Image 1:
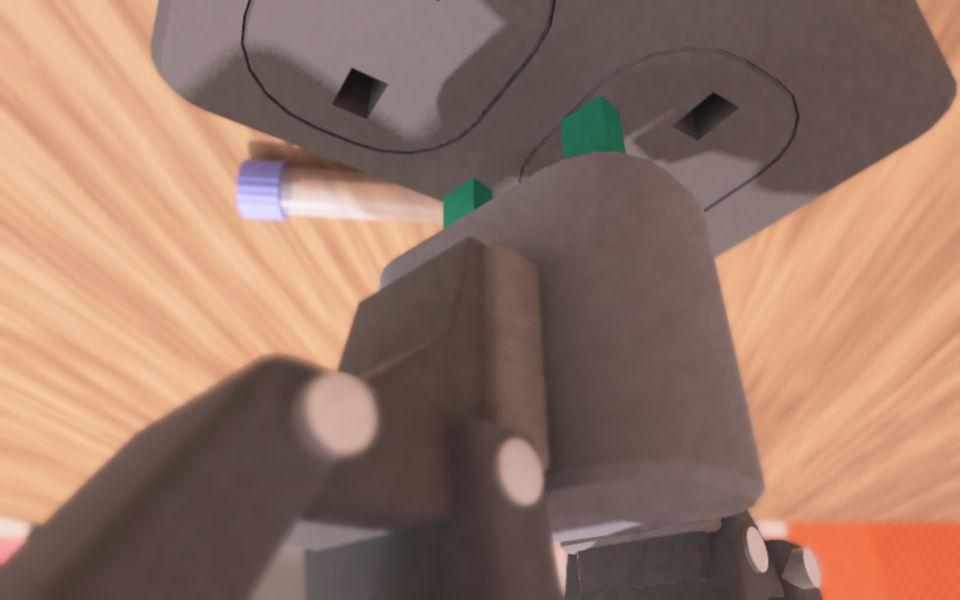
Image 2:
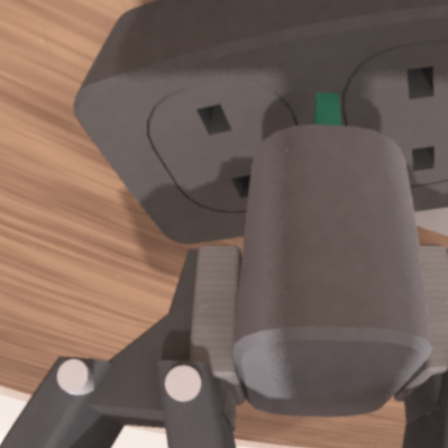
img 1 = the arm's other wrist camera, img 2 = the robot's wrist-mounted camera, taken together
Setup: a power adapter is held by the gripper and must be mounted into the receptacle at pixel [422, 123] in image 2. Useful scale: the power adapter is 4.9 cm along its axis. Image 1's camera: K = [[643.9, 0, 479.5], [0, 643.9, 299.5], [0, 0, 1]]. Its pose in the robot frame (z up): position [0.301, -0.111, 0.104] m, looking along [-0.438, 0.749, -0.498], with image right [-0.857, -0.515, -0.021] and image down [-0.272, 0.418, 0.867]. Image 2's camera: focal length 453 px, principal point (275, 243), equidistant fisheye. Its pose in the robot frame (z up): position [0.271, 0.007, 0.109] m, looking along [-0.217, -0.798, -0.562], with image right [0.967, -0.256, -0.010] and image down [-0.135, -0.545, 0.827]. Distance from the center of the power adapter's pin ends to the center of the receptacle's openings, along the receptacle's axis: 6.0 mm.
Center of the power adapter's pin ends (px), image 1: (523, 155)
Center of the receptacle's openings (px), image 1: (392, 36)
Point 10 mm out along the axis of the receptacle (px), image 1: (385, 93)
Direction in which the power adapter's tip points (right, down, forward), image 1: [-0.01, -0.88, 0.48]
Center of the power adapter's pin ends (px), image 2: (321, 146)
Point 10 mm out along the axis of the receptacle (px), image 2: (432, 156)
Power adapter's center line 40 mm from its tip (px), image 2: (323, 334)
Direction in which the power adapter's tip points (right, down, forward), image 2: [0.05, -0.83, 0.55]
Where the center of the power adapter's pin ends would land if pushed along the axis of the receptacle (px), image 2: (319, 127)
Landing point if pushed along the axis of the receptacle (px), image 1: (523, 123)
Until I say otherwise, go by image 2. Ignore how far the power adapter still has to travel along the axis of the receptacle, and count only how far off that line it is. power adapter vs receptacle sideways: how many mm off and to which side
21.7 mm, left
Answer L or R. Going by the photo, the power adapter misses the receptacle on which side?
L
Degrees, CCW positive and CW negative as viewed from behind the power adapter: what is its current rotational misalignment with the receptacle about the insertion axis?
-15°
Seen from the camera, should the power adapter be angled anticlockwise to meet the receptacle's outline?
Yes
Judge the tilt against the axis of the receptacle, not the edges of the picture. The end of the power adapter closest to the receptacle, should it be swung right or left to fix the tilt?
It should be swung left.
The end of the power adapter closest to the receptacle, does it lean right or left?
It leans right.
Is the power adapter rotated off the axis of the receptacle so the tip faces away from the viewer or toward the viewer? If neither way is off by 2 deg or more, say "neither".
neither
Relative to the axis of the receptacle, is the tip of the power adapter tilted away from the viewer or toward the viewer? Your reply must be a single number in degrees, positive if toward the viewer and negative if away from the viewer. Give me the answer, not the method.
0
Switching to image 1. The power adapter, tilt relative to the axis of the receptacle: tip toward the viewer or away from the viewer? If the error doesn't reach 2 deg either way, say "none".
none
